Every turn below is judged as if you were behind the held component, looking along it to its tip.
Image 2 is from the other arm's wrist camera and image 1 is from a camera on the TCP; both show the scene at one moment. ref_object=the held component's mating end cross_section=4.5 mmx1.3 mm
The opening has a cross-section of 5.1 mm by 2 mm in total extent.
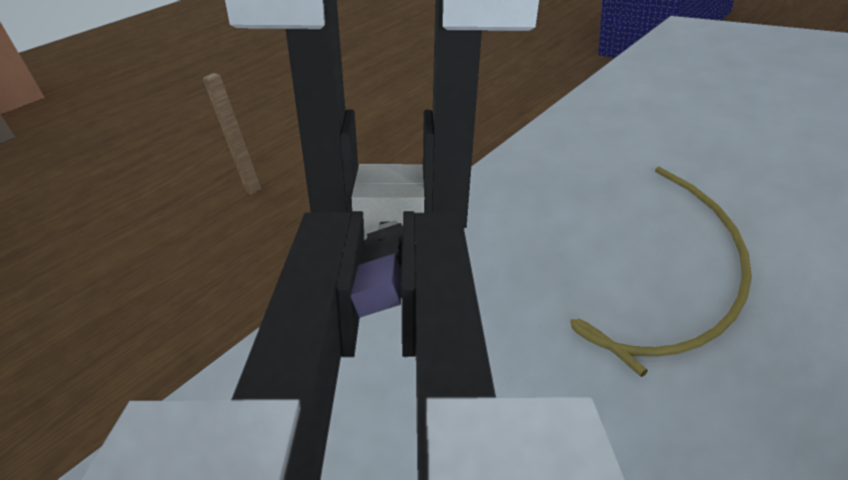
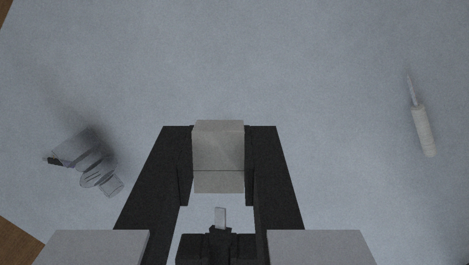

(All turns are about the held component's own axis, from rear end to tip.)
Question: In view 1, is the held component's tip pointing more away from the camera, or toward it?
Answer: Away
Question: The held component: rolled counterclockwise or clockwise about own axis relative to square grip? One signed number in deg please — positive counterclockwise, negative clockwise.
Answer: 19
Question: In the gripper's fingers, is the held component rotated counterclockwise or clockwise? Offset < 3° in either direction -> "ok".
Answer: Counterclockwise
